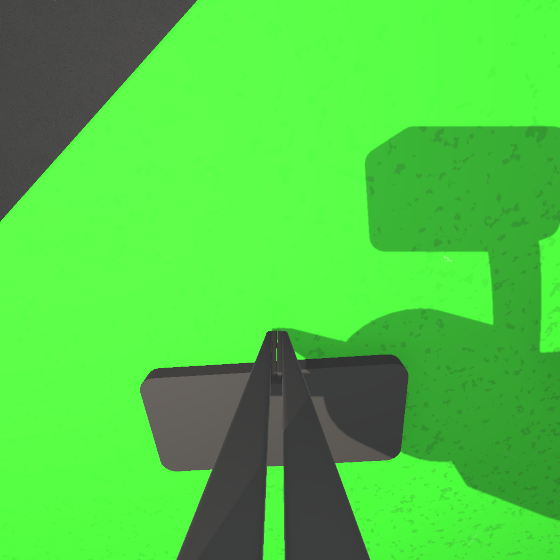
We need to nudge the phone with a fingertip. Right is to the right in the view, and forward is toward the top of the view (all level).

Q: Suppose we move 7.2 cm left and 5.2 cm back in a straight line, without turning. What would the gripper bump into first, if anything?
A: The phone
